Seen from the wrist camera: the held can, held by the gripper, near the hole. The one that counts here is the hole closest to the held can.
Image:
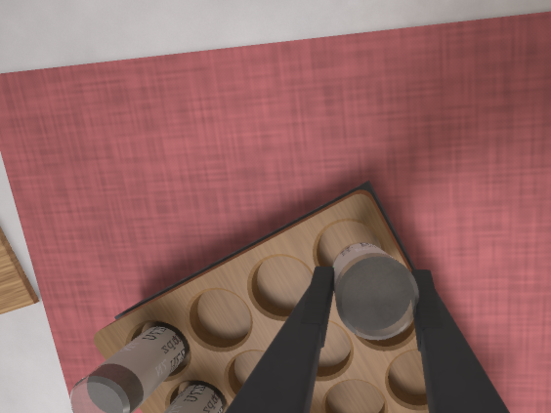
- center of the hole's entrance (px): (348, 254)
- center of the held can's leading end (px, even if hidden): (360, 270)
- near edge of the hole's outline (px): (355, 222)
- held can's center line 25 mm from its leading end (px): (366, 279)
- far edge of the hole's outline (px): (342, 284)
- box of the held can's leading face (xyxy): [335, 245, 385, 295]
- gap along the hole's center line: 20.9 mm
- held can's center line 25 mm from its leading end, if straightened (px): (358, 287)
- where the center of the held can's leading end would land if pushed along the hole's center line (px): (362, 258)
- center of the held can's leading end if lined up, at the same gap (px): (345, 264)

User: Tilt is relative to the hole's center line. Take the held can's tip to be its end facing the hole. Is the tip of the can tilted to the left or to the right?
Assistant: The tip is tilted to the left.

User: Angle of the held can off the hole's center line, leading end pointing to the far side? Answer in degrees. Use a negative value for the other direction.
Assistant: 10.6

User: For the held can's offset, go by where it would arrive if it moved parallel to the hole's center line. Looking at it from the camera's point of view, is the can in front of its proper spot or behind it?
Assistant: behind

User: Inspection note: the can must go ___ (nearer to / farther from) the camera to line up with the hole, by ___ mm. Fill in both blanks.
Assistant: Nearer to, 1.1 mm
